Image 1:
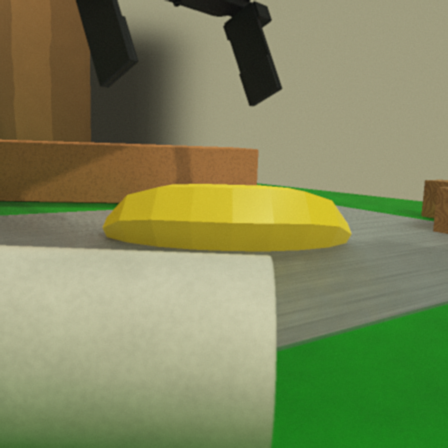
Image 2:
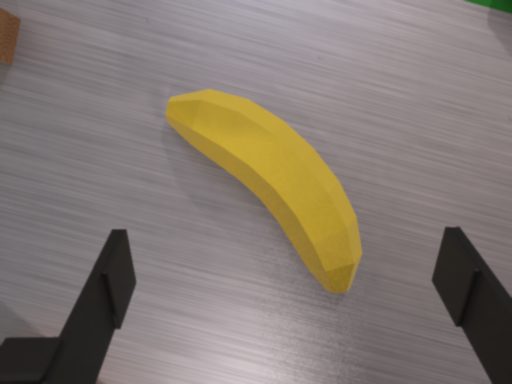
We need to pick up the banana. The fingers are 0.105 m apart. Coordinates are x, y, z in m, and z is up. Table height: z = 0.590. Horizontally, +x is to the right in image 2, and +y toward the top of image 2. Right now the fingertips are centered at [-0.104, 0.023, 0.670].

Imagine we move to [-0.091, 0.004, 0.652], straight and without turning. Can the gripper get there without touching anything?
Yes.
